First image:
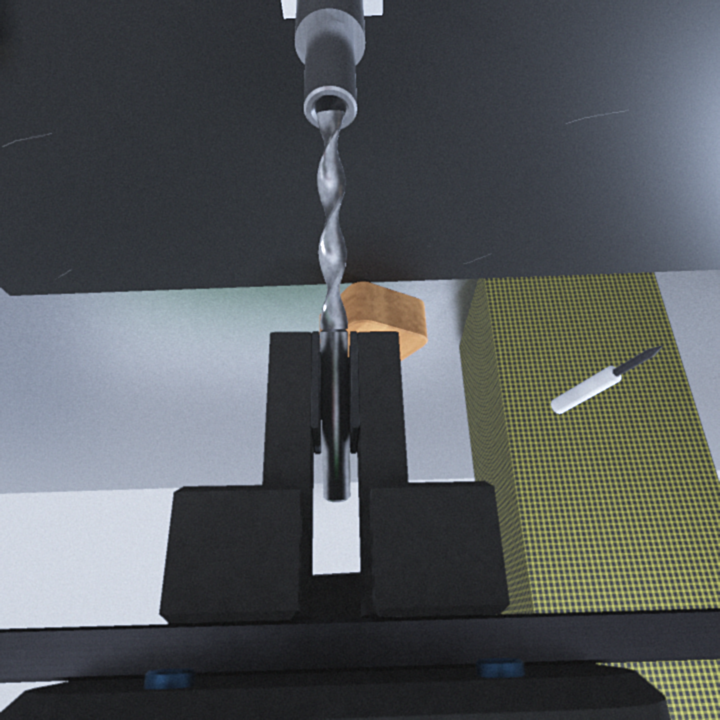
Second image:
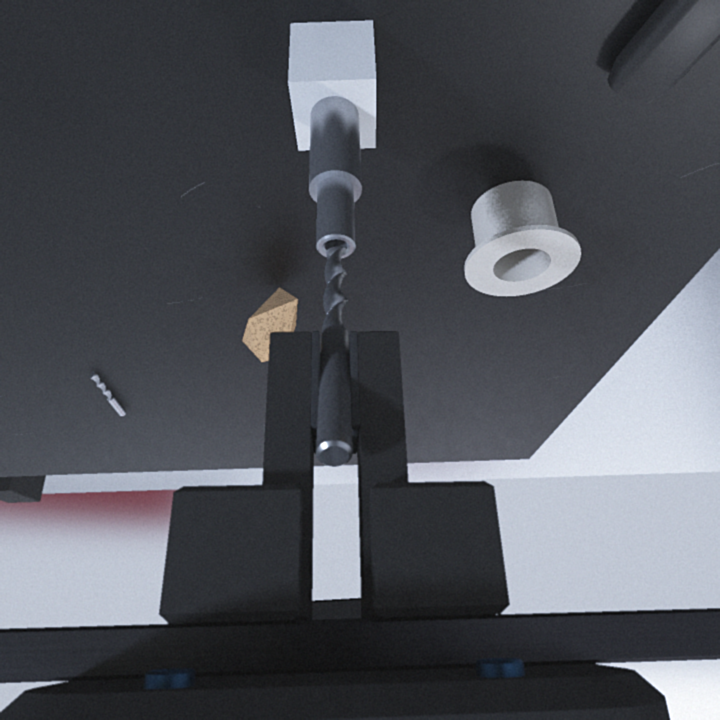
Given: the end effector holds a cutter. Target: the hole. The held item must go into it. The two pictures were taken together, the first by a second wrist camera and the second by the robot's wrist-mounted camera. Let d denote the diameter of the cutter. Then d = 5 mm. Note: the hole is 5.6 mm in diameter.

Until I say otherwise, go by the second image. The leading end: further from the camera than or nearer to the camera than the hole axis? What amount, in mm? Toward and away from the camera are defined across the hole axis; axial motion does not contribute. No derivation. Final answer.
0 mm

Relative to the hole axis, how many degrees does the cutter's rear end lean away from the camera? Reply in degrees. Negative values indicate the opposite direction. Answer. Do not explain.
-29

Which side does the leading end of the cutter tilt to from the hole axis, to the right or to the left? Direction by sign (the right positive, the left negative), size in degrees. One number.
0
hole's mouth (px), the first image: [330, 111]
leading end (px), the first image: [330, 113]
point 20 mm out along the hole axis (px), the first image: [330, 199]
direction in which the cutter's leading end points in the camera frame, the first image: [-0.01, -1.00, -0.06]
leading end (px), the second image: [336, 251]
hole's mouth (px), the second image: [336, 248]
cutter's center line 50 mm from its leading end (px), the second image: [334, 377]
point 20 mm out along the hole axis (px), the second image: [336, 321]
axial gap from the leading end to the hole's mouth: 1 mm
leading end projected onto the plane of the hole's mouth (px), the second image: [336, 248]
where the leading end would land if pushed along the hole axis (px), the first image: [330, 110]

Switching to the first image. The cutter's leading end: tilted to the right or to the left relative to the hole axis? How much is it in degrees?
left, 1 degree

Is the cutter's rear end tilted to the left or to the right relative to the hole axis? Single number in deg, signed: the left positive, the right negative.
-1
